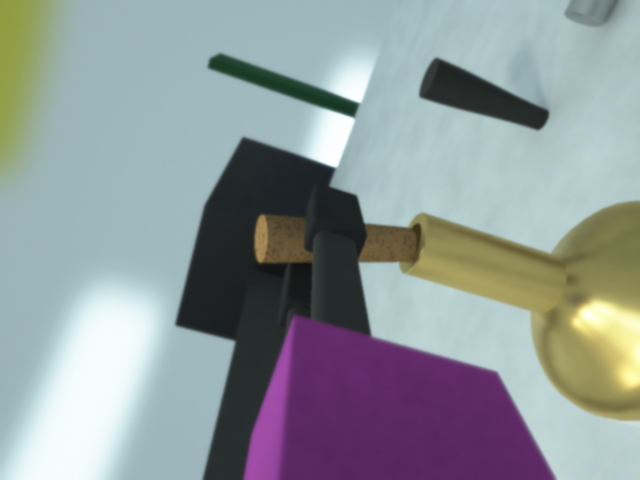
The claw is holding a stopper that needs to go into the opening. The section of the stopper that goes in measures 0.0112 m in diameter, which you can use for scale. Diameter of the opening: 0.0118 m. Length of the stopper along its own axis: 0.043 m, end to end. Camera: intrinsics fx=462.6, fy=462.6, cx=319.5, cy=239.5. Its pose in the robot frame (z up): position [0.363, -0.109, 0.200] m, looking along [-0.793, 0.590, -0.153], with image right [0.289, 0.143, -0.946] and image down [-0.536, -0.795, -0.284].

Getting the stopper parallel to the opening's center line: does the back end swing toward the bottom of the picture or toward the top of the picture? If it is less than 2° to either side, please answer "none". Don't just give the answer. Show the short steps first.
Leading end at (406, 244)
30 mm back along its center line: (308, 240)
If it were straight, that would be at (306, 213)
The difference has a component of 24.2 px toward the bottom of the picture
At about 3.75 px/mm, that's 24.2 / 3.75 = 6.5 mm
Its back end leans asin(6.5 / 30) = 13° that way, so its leading end points toward the top of the picture
Answer: up
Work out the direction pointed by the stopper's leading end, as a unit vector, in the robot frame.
[-0.06, 0.32, -0.94]
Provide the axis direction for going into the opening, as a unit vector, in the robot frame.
[0.00, 0.00, -1.00]
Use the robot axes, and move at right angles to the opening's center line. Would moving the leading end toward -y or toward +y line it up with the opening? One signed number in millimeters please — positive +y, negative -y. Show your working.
Move toward the bottom of the picture ≈ -1.0 mm, along [-0.64, -0.77, 0.00]
Move away from the viewer ≈ 1.1 mm, along [-0.77, 0.64, 0.00]
y: -1.0 × -0.77 + 1.1 × 0.64 = 1.5 mm
Answer: 1.5
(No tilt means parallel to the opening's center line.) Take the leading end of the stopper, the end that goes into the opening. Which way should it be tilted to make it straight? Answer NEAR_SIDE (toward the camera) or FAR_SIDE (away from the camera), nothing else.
NEAR_SIDE
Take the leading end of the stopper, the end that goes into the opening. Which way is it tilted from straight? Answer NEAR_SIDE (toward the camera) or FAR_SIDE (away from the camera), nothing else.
FAR_SIDE
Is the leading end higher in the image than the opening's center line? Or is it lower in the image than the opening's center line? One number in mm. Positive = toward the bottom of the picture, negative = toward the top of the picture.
1.0
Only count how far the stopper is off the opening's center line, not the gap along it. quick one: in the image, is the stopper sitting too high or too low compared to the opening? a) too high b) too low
b
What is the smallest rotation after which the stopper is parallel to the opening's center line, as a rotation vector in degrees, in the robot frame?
[-19, -3, 0]
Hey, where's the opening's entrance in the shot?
(412, 242)
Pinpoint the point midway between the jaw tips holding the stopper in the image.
(320, 236)
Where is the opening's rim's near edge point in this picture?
(419, 244)
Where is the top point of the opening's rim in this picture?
(418, 223)
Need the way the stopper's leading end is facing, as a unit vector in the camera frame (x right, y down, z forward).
[0.92, 0.04, 0.38]
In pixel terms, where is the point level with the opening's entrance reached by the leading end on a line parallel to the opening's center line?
(412, 246)
